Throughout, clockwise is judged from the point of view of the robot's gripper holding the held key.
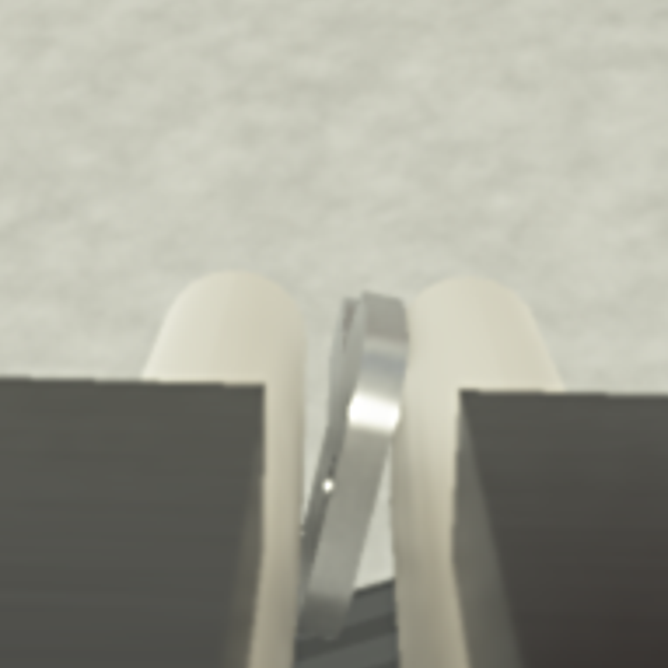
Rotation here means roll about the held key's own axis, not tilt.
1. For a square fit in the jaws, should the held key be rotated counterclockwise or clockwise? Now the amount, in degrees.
12 degrees counterclockwise
